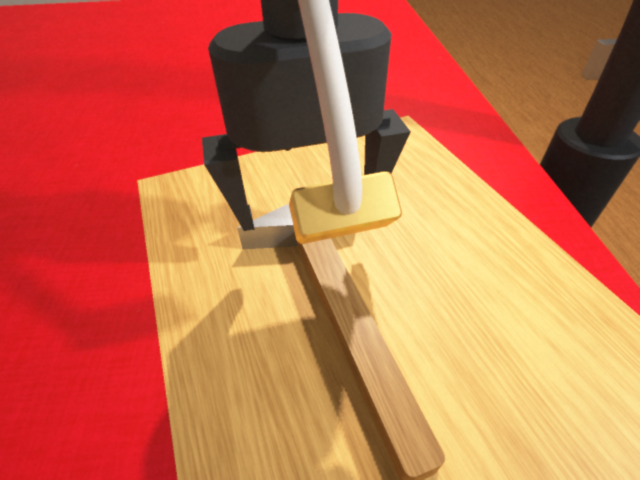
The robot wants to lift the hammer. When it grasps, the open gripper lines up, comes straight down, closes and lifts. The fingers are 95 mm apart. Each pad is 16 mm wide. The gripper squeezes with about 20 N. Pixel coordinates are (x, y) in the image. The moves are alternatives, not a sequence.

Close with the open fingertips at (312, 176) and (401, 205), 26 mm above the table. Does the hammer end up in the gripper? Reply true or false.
false

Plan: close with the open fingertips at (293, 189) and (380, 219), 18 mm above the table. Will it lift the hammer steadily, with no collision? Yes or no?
No

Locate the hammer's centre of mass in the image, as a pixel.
(312, 230)

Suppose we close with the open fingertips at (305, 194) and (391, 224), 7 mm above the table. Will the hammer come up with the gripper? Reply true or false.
false

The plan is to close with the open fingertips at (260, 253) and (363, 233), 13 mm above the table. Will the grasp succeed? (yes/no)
yes

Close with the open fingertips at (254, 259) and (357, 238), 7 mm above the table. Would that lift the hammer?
Yes.
